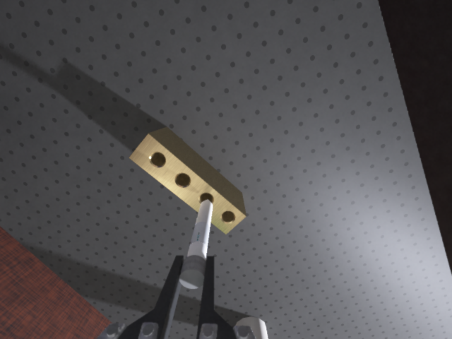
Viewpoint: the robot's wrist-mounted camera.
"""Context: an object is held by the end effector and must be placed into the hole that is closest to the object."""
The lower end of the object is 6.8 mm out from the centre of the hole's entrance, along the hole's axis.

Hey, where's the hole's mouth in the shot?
(206, 199)
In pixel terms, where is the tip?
(207, 200)
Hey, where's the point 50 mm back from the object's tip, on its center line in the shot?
(202, 228)
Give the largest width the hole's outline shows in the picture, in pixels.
13 px
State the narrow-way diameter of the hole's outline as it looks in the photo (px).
12 px
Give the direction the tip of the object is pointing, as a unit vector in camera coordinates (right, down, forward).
[0.00, -0.32, 0.95]
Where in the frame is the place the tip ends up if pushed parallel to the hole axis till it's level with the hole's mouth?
(208, 197)
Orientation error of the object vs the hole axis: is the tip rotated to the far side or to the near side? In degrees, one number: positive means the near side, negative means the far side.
0.0
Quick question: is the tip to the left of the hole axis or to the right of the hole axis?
right
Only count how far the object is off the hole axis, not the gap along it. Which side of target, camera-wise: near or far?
Near.
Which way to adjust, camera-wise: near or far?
Far.
